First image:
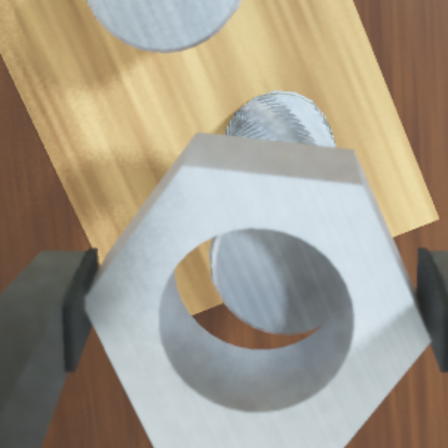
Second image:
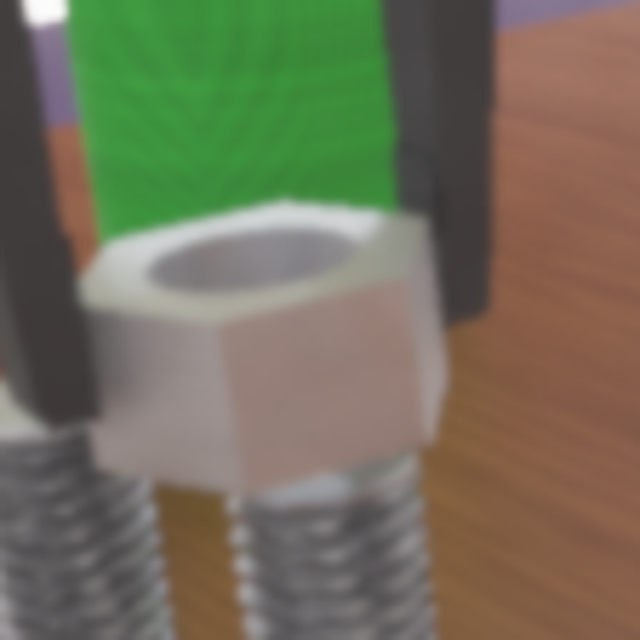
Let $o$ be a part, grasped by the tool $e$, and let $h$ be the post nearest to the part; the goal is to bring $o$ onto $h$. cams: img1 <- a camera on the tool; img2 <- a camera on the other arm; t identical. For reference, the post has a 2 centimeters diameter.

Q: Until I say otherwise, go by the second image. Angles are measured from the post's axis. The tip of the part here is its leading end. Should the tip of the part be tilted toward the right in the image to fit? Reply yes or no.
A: no
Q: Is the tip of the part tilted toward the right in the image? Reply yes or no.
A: yes
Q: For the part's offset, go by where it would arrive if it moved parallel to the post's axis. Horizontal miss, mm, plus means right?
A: -4 mm
